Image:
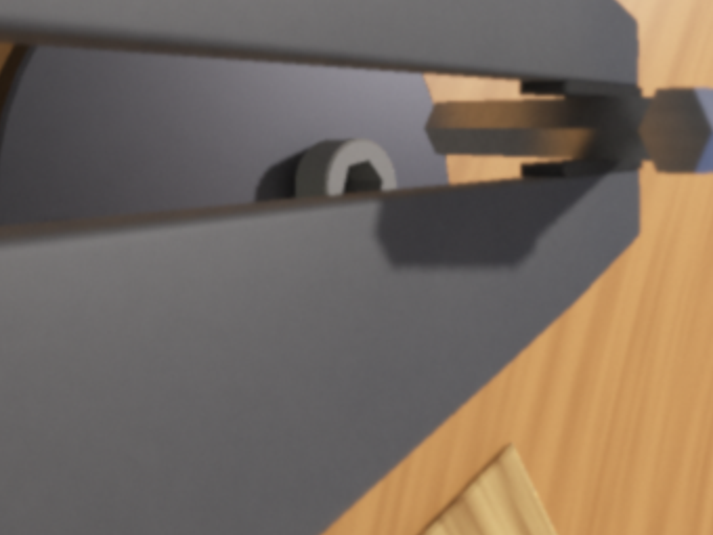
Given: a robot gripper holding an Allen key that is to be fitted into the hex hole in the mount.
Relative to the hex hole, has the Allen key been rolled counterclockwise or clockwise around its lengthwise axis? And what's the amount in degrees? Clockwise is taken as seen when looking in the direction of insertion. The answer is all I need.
10° clockwise
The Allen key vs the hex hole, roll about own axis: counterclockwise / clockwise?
clockwise
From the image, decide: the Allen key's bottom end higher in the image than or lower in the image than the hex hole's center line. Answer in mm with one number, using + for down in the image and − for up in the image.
-6.9
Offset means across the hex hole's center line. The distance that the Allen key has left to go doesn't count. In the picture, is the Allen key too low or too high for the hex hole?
It's too high in the picture.
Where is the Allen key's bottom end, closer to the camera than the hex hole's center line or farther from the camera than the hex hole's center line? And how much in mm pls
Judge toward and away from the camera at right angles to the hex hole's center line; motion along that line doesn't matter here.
7.9 mm closer
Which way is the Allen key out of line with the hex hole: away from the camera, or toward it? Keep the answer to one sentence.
It is out of line toward the camera.
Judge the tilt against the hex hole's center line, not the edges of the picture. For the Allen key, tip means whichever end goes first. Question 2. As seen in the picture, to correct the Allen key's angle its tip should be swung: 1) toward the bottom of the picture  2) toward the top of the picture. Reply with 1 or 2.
1
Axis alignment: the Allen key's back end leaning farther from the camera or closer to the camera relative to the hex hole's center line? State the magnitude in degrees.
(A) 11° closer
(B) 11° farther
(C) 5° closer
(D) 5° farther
C
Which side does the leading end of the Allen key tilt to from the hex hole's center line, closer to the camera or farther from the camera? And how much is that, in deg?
5° farther
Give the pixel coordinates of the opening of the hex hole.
(362, 186)
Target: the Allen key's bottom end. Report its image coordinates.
(445, 127)
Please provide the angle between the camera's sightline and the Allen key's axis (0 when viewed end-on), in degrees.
37
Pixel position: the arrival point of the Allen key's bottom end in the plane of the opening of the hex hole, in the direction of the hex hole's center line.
(316, 134)
